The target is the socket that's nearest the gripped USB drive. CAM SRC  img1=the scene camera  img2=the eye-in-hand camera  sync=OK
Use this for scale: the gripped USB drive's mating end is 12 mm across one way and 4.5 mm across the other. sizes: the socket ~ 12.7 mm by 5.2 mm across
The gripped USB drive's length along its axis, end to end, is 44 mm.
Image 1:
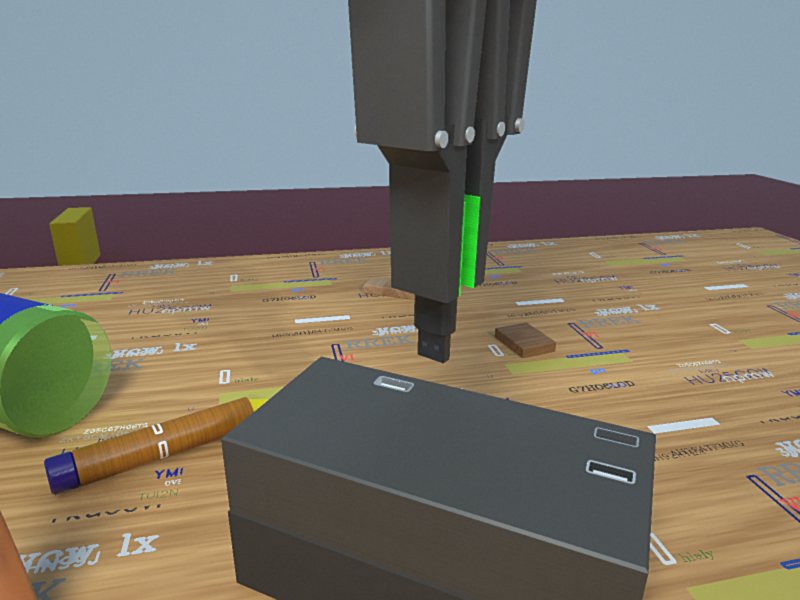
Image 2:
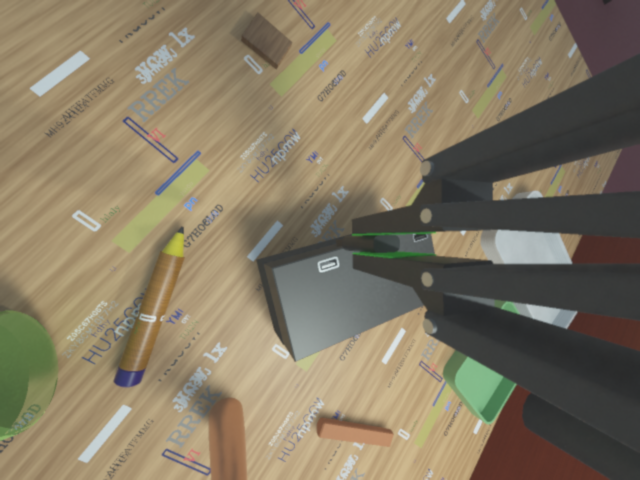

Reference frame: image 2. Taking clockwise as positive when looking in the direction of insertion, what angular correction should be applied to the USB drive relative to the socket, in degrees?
-12°
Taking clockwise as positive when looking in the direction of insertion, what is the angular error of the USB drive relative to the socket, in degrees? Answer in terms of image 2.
12°
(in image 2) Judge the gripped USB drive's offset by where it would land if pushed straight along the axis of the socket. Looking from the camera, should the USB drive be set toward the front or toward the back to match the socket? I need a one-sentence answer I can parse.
It should be set toward the front.
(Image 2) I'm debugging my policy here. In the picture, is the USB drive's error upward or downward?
Upward
